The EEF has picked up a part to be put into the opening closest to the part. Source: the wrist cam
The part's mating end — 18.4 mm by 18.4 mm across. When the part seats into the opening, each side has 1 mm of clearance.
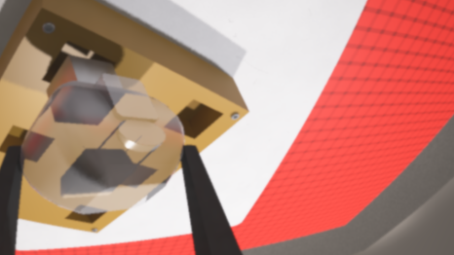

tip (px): [78, 75]
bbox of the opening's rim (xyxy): [41, 40, 116, 97]
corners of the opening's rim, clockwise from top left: [67, 40], [116, 62], [87, 97], [41, 79]
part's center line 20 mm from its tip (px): [94, 119]
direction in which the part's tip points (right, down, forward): [-0.38, -0.79, 0.48]
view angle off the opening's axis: 40°
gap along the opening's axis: 2.6 mm
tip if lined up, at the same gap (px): [78, 75]
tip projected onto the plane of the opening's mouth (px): [78, 70]
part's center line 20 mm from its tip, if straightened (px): [80, 116]
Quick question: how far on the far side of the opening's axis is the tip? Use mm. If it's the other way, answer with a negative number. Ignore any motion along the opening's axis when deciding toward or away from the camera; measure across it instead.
-0.2
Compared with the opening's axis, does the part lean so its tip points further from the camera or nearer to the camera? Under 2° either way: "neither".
nearer
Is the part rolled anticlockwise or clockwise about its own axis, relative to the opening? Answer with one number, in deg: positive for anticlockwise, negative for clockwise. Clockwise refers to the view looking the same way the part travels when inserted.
2
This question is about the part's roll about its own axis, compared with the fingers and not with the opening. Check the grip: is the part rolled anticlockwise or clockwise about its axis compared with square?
clockwise
